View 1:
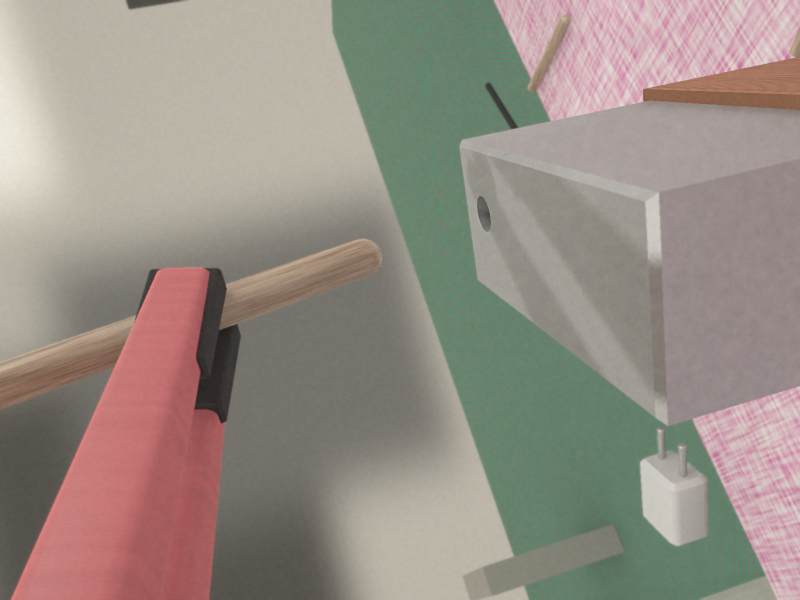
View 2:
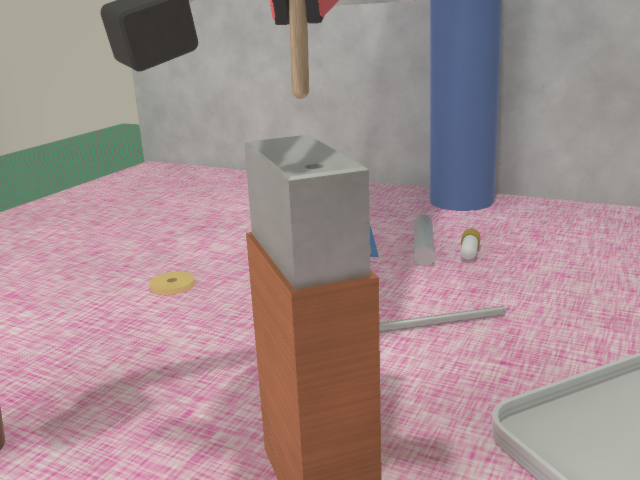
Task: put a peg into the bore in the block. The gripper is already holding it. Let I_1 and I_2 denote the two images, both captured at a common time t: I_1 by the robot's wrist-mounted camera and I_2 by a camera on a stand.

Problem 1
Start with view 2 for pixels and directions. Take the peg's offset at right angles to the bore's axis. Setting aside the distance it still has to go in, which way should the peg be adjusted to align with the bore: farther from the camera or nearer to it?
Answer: Nearer
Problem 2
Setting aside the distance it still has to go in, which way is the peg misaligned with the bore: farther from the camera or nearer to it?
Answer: Farther
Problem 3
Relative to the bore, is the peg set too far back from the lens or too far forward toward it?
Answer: Too far back from the lens, 9.8 mm.
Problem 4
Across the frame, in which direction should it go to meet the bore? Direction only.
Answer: right
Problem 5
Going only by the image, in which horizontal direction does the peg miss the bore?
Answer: Leftward
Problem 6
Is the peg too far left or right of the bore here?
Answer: left
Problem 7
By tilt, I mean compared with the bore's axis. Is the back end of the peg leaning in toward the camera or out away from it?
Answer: away
